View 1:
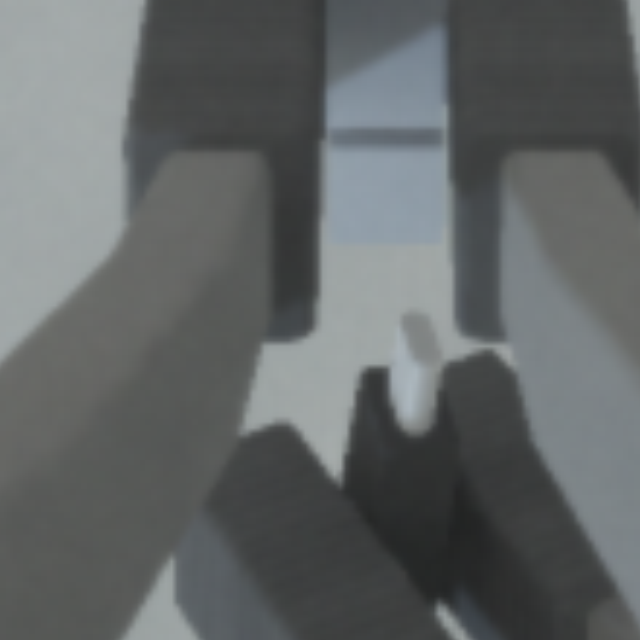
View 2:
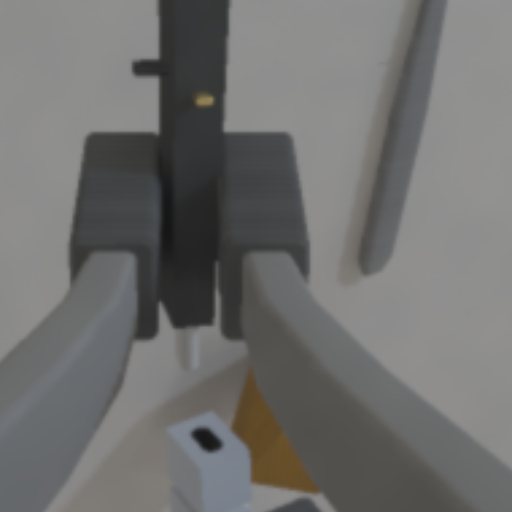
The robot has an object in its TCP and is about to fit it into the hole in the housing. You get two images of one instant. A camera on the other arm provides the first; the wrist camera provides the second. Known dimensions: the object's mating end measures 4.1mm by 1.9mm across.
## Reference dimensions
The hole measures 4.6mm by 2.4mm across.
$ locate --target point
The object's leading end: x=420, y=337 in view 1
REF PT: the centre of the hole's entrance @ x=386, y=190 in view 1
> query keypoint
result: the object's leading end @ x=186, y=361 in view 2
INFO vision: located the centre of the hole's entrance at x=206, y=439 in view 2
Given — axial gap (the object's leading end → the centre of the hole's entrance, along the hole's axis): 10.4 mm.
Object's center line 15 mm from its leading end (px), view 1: x=391, y=521
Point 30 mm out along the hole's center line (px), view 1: x=386, y=587
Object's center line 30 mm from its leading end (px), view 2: x=191, y=84
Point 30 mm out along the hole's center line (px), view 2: x=192, y=186
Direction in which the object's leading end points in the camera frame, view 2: [-0.02, 0.98, 0.22]
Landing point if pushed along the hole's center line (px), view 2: x=191, y=445
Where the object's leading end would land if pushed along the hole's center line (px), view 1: x=422, y=191
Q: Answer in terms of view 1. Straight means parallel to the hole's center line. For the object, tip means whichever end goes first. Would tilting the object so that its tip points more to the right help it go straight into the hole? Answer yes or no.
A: no
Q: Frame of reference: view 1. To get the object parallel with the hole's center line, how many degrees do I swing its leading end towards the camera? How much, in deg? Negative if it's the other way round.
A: -3
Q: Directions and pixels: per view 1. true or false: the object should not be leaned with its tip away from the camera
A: false
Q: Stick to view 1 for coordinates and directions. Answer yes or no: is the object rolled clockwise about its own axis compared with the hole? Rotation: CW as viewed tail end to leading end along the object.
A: Yes
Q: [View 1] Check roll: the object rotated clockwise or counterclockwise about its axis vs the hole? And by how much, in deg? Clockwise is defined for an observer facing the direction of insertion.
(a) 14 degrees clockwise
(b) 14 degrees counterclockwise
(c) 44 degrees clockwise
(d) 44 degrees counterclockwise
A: a
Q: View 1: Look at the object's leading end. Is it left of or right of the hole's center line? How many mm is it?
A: Right, 2 mm
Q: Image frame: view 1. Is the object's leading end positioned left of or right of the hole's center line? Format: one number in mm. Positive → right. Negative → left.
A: 2
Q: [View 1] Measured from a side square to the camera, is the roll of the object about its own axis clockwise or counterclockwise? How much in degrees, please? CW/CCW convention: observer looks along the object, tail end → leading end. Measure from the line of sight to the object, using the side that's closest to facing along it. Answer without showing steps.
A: Clockwise, 22 degrees
